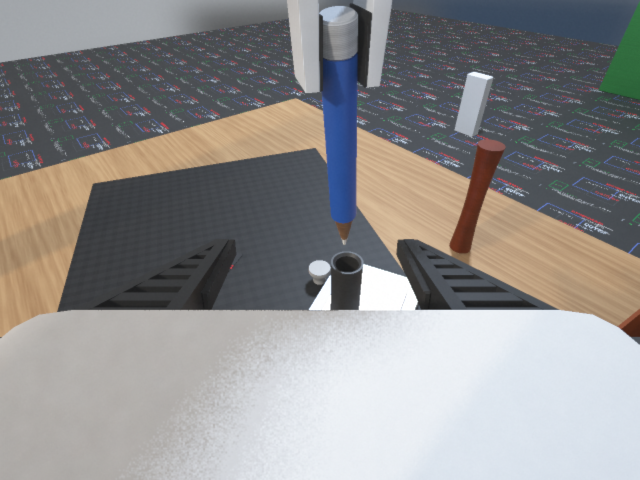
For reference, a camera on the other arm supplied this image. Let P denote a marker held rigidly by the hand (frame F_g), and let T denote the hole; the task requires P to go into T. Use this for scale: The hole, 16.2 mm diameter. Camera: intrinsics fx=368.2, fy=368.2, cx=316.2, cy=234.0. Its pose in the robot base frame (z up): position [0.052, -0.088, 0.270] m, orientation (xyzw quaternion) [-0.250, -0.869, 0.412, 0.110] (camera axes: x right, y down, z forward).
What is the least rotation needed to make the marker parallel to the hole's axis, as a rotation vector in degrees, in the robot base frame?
[9, -10, 0]
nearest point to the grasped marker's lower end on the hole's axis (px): [347, 251]
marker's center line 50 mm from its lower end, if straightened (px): [347, 181]
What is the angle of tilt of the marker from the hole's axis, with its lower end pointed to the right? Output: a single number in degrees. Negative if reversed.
2.6
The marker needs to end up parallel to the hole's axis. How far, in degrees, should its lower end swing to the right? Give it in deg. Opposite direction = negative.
-2.6
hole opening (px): [347, 262]
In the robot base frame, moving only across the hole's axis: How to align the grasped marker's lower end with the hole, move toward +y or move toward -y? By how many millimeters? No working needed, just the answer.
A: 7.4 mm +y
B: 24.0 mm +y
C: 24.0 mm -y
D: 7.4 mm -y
A
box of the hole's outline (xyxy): [335, 254, 359, 270]
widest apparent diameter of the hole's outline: 24 px
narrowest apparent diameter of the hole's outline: 16 px
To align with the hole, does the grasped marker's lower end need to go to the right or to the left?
right
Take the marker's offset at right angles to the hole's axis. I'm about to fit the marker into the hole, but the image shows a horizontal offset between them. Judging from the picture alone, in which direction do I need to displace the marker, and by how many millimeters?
Right, 2.4 mm.
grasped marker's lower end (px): [344, 244]
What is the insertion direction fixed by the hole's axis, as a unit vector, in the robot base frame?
[0.00, 0.00, -1.00]
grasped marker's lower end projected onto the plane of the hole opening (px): [344, 254]
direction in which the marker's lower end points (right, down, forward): [0.08, 0.61, 0.79]
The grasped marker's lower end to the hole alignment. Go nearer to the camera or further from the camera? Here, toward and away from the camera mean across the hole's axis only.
nearer
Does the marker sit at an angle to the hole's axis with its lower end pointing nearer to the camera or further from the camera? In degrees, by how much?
further, 13.1 deg
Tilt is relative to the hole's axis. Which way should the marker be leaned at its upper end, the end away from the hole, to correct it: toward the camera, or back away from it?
Back away from it
